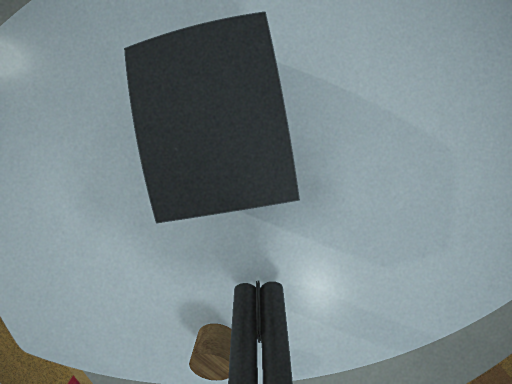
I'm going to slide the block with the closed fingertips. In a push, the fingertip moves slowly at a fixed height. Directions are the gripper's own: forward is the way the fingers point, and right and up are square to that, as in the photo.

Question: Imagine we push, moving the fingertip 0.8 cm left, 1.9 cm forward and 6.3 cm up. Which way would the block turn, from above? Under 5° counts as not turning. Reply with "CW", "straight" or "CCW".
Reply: straight

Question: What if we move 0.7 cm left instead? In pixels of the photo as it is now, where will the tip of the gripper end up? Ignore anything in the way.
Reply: (246, 288)
